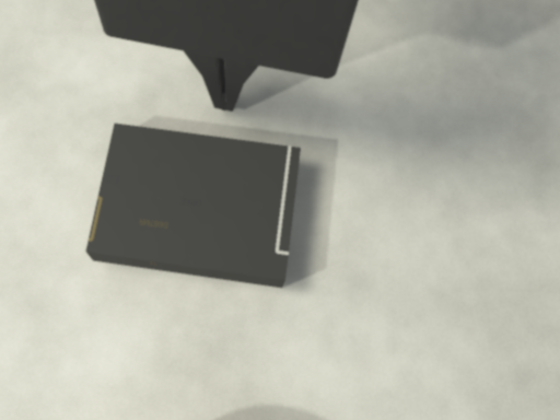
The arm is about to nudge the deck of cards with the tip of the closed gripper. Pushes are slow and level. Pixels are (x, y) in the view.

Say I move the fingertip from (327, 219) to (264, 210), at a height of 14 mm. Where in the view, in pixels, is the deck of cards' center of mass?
(196, 204)

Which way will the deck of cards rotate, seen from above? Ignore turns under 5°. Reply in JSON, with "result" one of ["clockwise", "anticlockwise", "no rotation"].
{"result": "no rotation"}
